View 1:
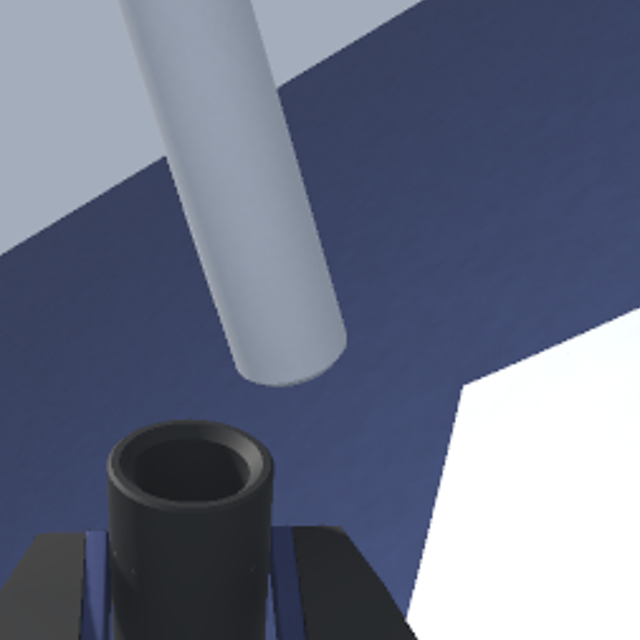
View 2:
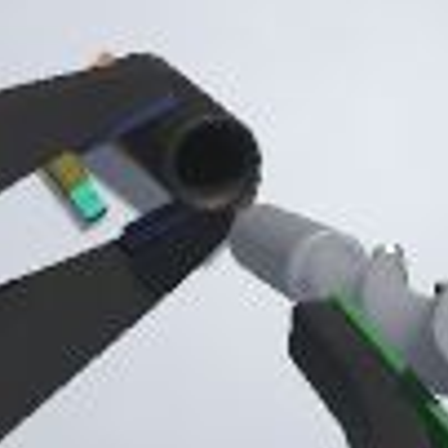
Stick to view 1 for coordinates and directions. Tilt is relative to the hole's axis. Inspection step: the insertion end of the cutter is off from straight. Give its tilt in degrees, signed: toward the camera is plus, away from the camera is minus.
-3.1°
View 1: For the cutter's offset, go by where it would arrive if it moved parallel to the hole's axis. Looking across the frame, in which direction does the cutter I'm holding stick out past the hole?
To the right.
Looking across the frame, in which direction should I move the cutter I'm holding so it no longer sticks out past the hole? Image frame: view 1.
To the left.
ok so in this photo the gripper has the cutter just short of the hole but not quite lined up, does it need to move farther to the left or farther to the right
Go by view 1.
farther to the left
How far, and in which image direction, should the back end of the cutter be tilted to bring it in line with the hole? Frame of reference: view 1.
17.5° to the right
